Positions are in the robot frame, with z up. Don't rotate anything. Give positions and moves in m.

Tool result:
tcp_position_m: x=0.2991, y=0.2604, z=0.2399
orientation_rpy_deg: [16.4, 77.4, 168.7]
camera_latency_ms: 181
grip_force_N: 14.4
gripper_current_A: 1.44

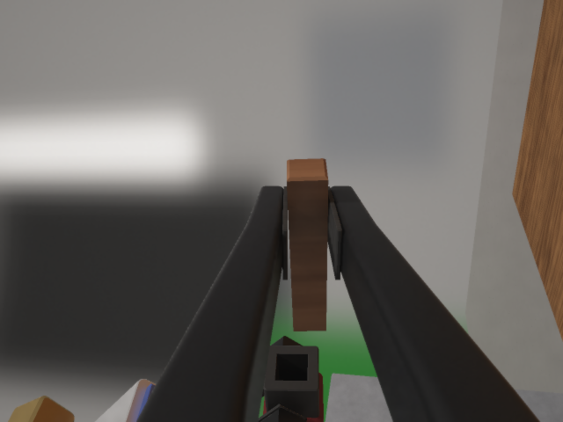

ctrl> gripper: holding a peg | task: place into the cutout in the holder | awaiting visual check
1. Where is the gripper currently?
x=0.2991, y=0.2604, z=0.2399
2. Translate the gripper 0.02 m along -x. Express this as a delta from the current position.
x=-0.0200, y=0.0000, z=0.0000
